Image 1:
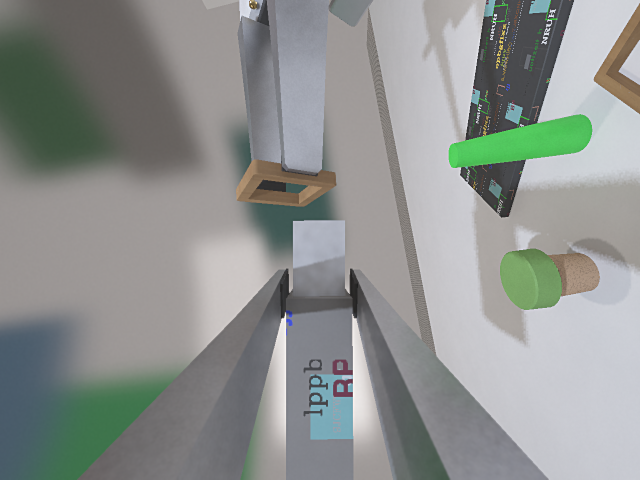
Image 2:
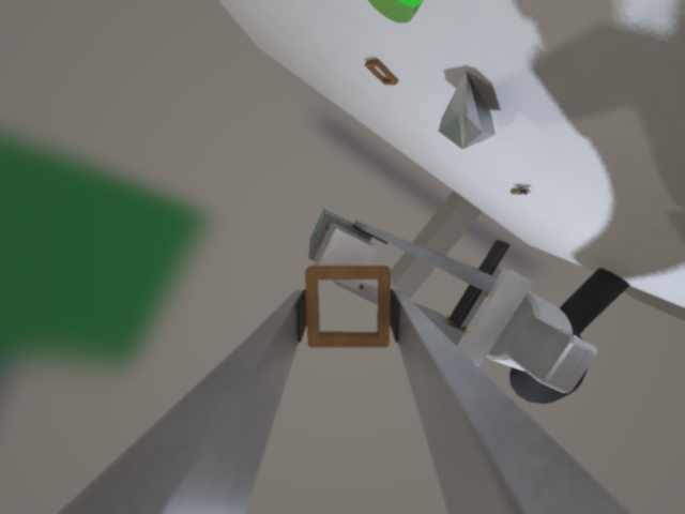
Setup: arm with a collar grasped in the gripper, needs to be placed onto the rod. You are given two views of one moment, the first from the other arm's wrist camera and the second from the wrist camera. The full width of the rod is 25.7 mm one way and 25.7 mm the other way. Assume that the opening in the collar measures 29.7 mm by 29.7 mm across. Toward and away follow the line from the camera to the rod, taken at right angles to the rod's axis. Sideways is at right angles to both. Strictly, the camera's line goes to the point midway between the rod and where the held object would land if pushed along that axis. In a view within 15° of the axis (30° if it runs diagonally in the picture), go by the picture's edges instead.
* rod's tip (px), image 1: (318, 223)
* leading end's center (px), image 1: (283, 193)
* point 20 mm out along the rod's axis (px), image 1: (318, 186)
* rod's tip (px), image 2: (347, 260)
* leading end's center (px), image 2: (348, 304)
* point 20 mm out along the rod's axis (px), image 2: (351, 269)
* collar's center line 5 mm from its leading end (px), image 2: (348, 308)
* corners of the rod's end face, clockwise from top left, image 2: (336, 228), (378, 249), (357, 290), (315, 271)
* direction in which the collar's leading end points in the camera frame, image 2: [0.02, -0.22, 0.98]
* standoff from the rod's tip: 15 mm
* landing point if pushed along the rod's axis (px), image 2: (345, 294)
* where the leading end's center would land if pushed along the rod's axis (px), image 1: (283, 221)
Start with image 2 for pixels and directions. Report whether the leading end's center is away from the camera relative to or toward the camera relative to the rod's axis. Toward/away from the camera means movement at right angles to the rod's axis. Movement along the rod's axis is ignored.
away
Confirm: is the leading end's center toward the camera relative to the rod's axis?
no
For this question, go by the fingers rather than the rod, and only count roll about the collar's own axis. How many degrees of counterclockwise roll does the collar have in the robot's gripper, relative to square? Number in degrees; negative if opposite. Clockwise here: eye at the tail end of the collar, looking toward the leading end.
0
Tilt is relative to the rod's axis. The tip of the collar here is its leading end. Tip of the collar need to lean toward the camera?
Yes
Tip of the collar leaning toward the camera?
No
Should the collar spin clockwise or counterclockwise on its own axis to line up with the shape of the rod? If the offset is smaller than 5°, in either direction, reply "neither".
clockwise
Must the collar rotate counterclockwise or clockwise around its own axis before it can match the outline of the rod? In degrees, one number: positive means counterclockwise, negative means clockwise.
-27
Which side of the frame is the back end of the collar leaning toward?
Left
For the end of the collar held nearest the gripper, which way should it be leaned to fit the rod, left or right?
right
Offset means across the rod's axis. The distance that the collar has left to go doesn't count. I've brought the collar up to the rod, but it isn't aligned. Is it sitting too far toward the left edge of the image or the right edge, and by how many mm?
The left edge, 8 mm
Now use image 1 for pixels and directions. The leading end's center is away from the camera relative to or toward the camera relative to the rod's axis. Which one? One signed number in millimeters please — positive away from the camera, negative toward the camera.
-7
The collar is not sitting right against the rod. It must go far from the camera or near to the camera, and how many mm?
Far from the camera, by 7 mm.
